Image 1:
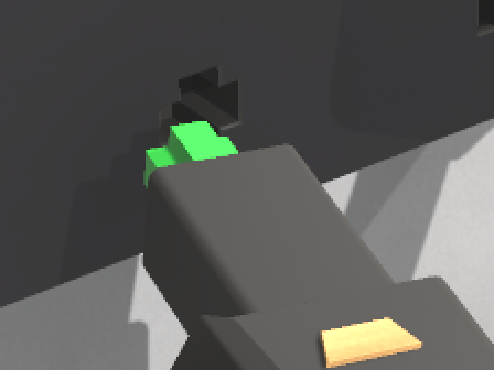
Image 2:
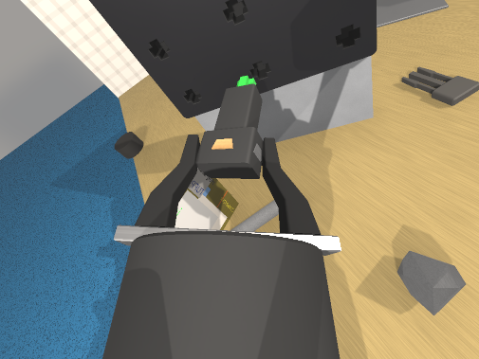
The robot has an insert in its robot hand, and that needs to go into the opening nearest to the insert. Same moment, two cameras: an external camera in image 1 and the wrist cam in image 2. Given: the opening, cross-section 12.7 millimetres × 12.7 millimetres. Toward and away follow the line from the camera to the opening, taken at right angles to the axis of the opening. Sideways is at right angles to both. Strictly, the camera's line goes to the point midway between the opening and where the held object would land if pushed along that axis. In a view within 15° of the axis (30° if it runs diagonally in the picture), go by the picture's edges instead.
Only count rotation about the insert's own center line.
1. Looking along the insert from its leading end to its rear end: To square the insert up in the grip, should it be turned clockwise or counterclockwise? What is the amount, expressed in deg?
counterclockwise, 25.7 degrees

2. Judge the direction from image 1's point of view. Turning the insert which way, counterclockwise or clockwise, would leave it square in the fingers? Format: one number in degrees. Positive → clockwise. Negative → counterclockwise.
+25.7

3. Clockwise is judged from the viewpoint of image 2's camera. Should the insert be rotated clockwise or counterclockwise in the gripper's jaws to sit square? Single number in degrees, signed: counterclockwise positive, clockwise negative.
-25.7

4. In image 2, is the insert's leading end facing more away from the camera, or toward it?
away

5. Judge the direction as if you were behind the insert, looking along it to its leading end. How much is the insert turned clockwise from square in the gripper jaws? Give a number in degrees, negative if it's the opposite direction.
-25.7
